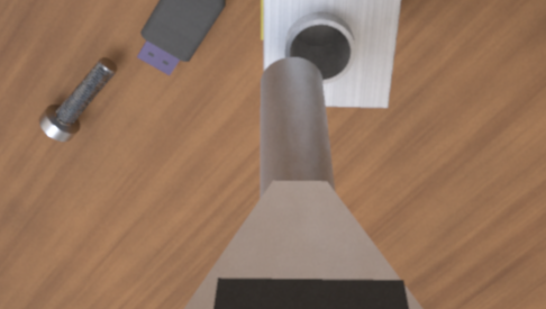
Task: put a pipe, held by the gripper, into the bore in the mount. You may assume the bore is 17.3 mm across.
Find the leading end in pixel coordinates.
x=291, y=83
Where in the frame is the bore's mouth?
x=320, y=53
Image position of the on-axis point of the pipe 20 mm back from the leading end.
x=294, y=129
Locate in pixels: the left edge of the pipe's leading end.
x=260, y=85
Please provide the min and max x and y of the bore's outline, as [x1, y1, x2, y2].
[289, 24, 350, 80]
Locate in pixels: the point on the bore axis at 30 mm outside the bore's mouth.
x=324, y=106
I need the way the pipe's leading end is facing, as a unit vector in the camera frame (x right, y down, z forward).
[-0.04, -0.67, 0.74]
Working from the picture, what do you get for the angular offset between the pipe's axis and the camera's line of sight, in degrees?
35
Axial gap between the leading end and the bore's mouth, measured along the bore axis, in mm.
9.7 mm
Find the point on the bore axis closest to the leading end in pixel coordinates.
x=321, y=68
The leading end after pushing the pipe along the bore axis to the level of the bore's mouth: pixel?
x=291, y=67
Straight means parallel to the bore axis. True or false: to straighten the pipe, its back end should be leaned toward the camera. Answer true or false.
true
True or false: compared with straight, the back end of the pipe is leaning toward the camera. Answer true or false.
false
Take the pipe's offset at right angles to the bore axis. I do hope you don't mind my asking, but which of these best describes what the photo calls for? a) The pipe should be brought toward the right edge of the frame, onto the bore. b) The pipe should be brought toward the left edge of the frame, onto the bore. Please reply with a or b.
a
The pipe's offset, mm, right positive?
-8.2 mm
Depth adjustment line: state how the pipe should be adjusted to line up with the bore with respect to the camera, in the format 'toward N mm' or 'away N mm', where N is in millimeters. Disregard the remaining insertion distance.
toward 4.1 mm
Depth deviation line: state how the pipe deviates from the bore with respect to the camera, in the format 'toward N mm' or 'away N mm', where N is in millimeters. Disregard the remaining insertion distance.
away 4.1 mm
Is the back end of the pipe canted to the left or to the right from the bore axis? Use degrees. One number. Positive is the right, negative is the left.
2
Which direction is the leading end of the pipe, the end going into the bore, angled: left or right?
left
